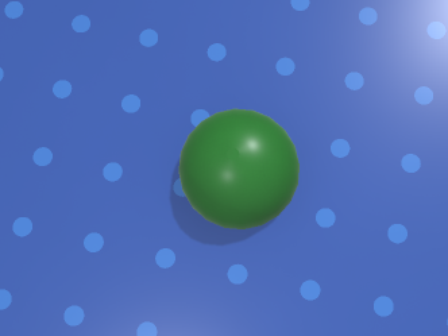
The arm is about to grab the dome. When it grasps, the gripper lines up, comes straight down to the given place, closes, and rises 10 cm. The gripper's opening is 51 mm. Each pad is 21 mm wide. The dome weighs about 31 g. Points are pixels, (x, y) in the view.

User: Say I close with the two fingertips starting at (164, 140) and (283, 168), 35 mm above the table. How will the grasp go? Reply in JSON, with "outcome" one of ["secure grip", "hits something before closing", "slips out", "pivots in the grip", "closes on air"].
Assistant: {"outcome": "closes on air"}
